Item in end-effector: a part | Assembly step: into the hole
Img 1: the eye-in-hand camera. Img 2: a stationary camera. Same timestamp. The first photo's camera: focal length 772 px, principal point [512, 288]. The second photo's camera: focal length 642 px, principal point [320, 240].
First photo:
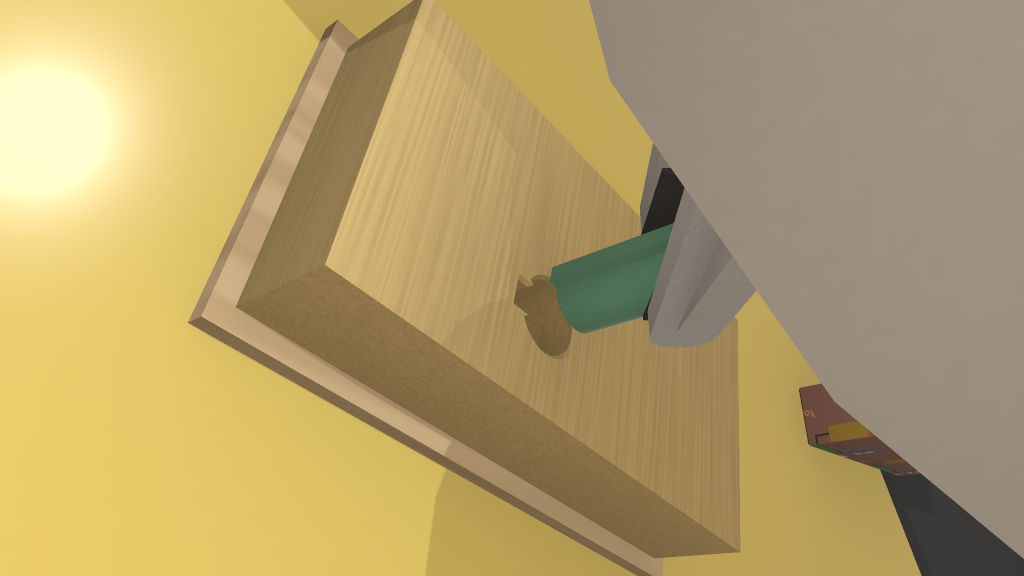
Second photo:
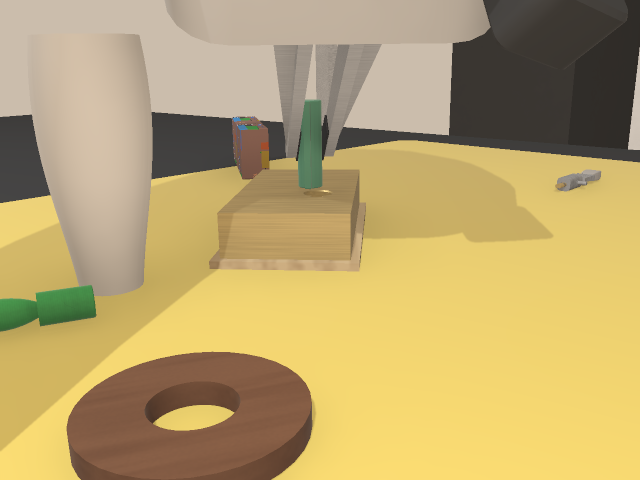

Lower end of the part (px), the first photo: [576, 300]
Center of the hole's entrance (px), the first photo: [551, 316]
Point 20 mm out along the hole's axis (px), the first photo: [667, 279]
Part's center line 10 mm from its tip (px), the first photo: [632, 282]
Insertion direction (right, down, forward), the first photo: [-0.76, 0.27, 0.60]
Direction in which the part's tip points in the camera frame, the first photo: [-0.76, 0.27, 0.60]
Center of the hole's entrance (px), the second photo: [318, 193]
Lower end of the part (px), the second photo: [310, 186]
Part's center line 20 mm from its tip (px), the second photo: [309, 140]
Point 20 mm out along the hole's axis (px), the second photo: [317, 146]
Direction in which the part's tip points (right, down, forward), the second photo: [0.01, 0.96, 0.27]
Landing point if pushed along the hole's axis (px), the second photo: [310, 191]
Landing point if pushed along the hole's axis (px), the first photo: [563, 304]
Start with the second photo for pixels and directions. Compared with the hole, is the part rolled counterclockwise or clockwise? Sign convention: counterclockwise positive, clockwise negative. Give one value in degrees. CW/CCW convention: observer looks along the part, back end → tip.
-3
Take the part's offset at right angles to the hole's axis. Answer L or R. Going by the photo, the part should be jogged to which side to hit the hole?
R
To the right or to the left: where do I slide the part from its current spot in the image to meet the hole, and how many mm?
To the right, 3.3 mm
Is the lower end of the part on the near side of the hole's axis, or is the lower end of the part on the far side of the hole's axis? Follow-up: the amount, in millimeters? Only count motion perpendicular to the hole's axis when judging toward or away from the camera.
2.8 mm to the far side
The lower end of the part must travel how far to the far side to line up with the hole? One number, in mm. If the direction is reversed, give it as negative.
-2.8
